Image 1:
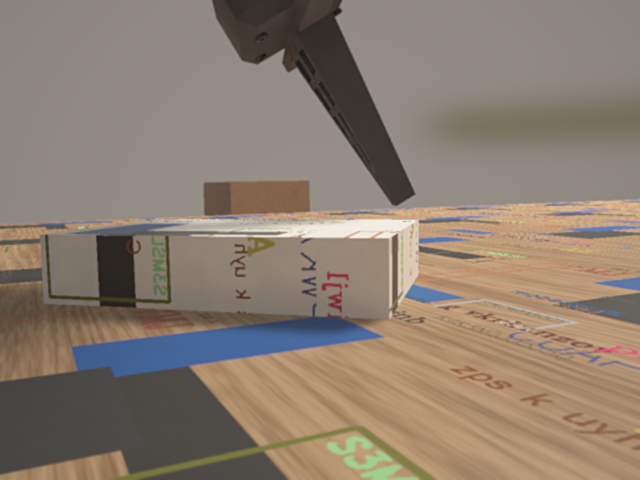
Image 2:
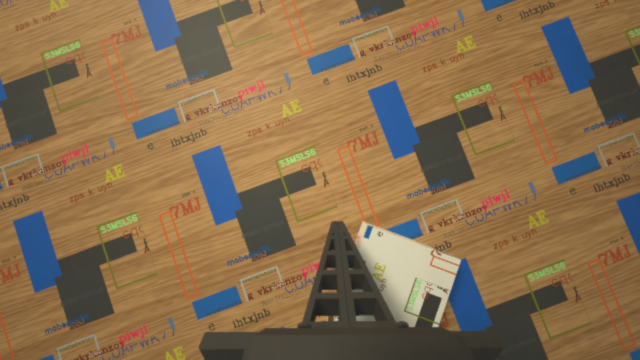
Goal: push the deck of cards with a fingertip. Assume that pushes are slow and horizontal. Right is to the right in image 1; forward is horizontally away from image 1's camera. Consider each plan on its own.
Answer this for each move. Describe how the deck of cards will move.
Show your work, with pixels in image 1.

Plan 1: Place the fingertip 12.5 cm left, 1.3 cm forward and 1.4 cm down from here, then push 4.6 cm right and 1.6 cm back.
Center of mass: (251, 257)
Path: (94, 236) to (197, 238)
Looking along the push, its line passes 2.9 cm left of the center of mass.
Pushing on the left turns it clockwise.
Answer: It slides, and turns clockwise by about 10° (seen from above).

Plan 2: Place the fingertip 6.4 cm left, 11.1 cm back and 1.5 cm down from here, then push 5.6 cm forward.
Center of mass: (251, 257)
Path: (163, 295) to (212, 259)
Looking along the push, its line passes 1.0 cm left of the center of mass.
Pushing on the left turns it clockwise.
Answer: It slides, and turns clockwise by about 10° (seen from above).
